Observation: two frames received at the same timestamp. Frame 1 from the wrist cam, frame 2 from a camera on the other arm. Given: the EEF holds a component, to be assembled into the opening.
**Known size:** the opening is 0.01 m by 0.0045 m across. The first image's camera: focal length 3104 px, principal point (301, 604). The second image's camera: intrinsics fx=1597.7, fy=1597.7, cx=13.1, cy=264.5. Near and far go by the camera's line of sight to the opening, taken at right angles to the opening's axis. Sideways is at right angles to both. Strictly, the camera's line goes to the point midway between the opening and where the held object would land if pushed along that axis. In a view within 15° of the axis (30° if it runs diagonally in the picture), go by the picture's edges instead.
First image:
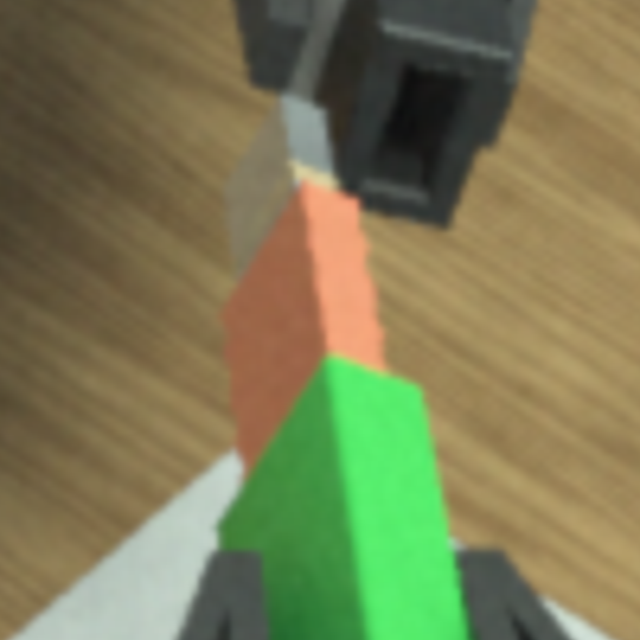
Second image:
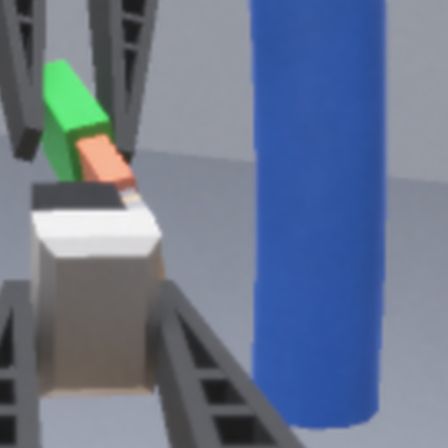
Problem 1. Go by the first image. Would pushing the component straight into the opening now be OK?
Not yet. Tilt the component's tail end 3° to the left, pivoting on its tip. Twist it 12° anticlockwise, as seen from its tail end. Move the component 10.3 mm to the right and 1.0 mm further from the camera. Then push it straight in.
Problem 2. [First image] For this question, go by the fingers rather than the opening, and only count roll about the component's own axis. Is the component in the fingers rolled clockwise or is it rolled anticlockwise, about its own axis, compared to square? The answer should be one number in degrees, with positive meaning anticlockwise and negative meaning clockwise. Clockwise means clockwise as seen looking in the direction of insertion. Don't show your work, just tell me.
-27
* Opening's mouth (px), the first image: (416, 132)
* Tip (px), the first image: (272, 146)
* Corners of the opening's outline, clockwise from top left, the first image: (407, 65), (467, 80), (425, 196), (366, 183)
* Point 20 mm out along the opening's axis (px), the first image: (436, 291)
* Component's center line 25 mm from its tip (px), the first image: (302, 356)
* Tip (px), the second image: (149, 256)
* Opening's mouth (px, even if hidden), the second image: (71, 241)
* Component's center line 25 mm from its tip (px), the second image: (111, 197)
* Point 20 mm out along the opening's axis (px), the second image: (54, 193)
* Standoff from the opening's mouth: 1.6 mm
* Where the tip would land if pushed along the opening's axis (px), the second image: (151, 261)
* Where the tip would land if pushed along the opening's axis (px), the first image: (271, 134)
